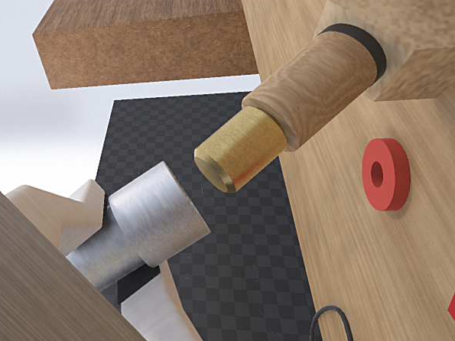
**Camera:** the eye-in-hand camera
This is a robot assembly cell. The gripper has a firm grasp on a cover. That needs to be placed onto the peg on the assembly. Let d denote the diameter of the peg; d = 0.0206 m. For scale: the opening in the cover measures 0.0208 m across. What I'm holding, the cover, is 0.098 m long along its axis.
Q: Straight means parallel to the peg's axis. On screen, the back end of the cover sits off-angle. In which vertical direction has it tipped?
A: Up

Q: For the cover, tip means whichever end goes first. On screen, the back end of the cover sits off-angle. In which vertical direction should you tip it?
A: Down

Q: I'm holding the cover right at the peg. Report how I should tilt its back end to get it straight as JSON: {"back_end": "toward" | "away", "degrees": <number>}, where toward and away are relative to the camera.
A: {"back_end": "toward", "degrees": 9.9}

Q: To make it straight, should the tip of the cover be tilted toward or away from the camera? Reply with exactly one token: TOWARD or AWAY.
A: AWAY

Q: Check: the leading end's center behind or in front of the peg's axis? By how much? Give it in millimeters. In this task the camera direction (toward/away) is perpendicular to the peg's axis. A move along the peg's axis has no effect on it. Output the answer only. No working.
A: in front, 6.3 mm

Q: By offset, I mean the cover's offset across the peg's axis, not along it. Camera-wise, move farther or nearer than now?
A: Farther

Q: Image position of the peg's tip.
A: (210, 174)

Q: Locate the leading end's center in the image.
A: (186, 195)

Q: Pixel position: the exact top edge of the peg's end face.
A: (194, 157)

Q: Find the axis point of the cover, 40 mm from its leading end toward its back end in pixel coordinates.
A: (89, 257)

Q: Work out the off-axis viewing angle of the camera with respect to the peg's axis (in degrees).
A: 76.5 degrees

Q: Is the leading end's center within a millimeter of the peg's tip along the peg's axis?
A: no

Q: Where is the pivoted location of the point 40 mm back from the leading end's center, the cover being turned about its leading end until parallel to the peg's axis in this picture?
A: (95, 274)

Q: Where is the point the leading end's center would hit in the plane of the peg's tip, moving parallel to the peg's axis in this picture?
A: (214, 172)
